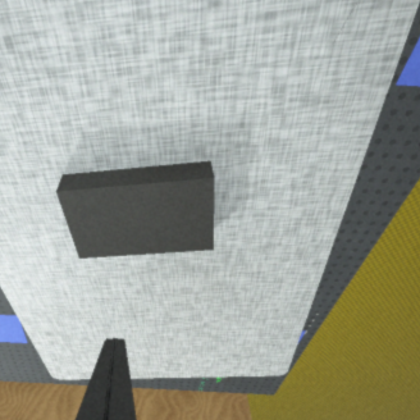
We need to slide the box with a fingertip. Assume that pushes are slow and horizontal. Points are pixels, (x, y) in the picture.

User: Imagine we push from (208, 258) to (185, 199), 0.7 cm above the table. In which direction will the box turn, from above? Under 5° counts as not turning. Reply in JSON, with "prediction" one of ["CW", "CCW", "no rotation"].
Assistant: {"prediction": "CCW"}
